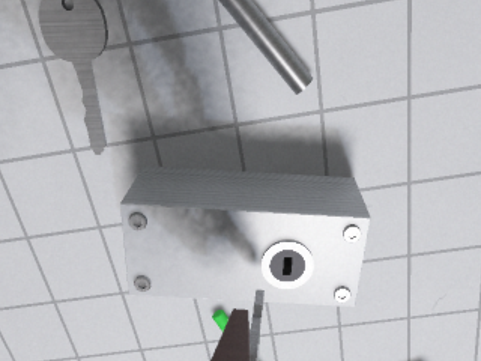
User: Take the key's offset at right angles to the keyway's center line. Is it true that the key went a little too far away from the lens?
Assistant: Yes

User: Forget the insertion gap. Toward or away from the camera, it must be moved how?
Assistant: Toward the camera

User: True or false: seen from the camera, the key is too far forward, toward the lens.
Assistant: False

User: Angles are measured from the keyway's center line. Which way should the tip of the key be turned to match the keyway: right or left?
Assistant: Left

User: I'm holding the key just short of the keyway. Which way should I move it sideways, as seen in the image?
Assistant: Right.

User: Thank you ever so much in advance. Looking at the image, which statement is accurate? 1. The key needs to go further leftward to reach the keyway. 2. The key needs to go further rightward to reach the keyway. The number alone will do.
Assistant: 2

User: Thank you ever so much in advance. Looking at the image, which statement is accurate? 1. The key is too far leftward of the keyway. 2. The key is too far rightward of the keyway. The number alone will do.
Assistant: 1
